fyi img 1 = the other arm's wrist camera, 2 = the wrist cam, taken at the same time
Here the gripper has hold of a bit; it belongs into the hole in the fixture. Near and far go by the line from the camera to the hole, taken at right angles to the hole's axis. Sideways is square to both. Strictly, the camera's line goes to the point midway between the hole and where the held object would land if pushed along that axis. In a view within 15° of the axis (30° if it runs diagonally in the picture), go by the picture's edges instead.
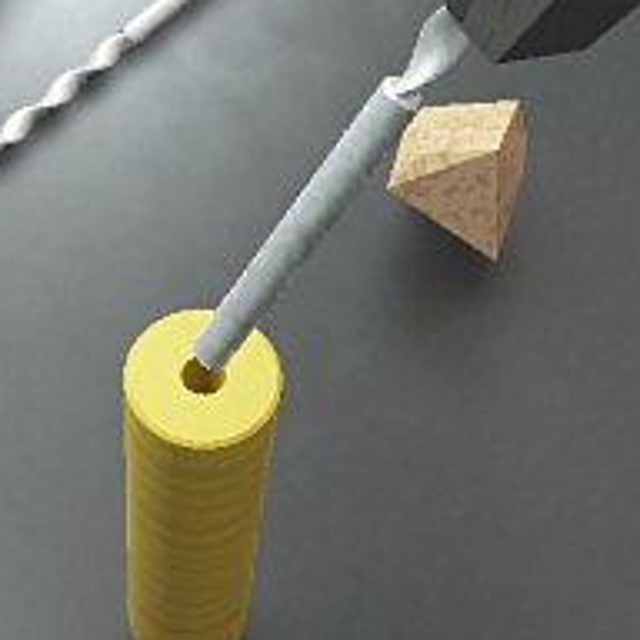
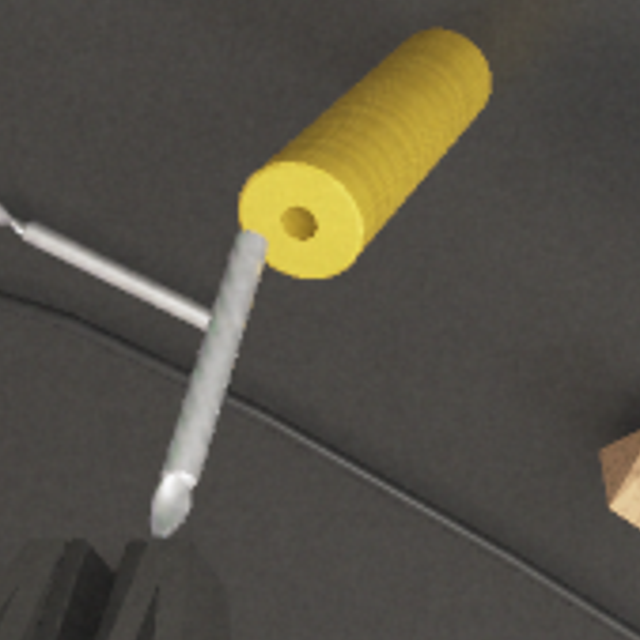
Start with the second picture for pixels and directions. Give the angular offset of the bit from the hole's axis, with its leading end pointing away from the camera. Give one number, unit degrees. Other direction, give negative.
-23

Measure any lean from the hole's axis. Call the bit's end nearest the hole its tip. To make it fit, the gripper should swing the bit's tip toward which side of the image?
Right

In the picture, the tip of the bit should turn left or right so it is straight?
right

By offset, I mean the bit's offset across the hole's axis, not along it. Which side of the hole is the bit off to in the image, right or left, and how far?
Left, 2.0 mm
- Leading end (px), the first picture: [208, 356]
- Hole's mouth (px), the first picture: [203, 375]
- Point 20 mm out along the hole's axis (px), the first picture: [213, 233]
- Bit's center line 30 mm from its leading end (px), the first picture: [433, 52]
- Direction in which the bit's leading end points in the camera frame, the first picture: [-0.49, 0.58, 0.65]
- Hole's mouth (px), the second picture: [299, 223]
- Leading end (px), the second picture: [253, 238]
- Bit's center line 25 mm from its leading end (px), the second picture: [183, 464]
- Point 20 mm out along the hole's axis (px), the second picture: [219, 304]
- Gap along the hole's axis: 6.7 mm
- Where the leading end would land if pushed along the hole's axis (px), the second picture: [279, 213]
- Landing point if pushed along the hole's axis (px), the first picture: [205, 399]
